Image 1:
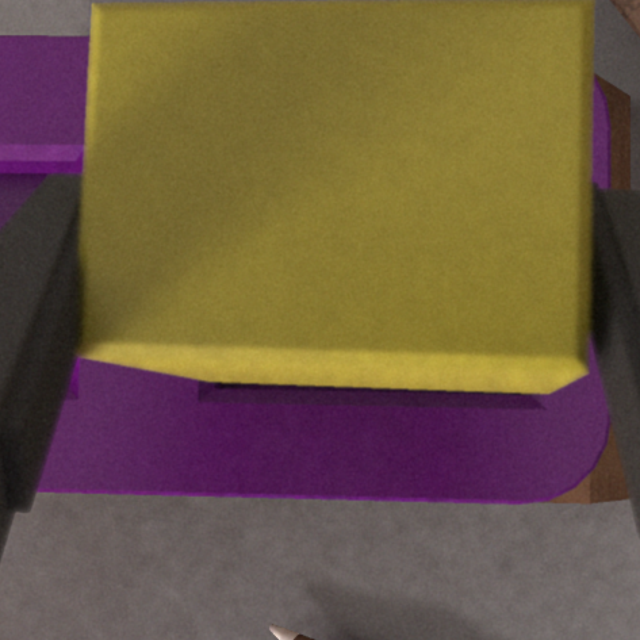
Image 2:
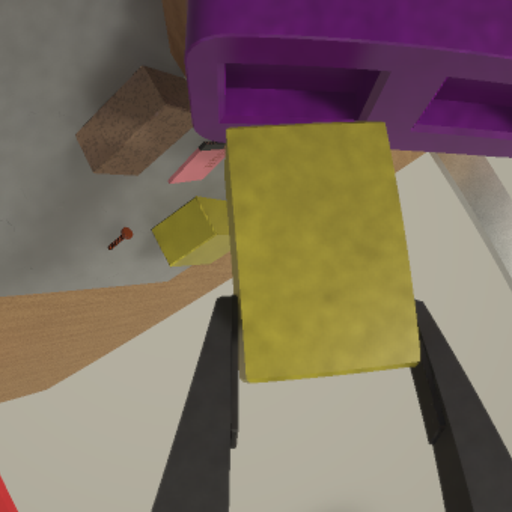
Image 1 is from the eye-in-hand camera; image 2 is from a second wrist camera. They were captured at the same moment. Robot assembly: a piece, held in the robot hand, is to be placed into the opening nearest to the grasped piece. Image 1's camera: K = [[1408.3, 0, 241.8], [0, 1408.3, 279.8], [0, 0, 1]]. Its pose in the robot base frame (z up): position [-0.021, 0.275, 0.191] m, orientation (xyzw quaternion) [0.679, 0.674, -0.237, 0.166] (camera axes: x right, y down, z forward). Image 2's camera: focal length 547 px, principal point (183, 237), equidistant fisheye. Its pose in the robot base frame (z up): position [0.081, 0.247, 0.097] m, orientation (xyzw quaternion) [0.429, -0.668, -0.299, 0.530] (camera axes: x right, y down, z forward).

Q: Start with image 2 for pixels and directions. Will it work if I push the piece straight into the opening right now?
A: No. Tilt the piece's back end 6° to the left, pivoting on its tip. Then guide it straight in.
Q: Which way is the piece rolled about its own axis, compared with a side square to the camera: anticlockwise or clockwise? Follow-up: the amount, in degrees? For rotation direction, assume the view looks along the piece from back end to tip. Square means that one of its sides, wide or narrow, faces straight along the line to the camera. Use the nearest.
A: clockwise, 12°
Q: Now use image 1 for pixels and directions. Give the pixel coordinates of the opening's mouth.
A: (373, 275)
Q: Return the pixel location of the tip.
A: (380, 267)
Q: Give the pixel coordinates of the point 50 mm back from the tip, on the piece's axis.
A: (333, 187)
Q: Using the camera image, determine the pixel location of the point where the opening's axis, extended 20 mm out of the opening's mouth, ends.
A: (379, 255)
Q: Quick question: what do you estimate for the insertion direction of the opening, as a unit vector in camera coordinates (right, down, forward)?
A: [0.06, 0.10, 0.99]
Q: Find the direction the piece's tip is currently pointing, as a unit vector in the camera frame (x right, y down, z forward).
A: [0.16, 0.11, 0.98]
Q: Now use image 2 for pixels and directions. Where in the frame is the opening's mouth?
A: (298, 98)
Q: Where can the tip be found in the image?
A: (298, 145)
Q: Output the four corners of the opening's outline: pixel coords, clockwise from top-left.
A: (224, 67), (382, 74), (358, 125), (224, 120)
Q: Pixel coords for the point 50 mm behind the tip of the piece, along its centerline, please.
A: (322, 358)
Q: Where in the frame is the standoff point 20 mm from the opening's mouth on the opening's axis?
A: (300, 172)
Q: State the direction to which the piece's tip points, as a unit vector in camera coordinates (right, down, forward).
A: [-0.06, -0.97, 0.25]
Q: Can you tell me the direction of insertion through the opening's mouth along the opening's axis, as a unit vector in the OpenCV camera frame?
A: [0.05, -0.97, 0.25]
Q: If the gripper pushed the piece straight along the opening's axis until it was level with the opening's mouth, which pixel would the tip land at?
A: (297, 97)
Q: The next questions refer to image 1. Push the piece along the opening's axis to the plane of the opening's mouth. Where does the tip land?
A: (376, 279)
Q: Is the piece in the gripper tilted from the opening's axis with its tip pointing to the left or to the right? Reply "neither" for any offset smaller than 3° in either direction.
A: right
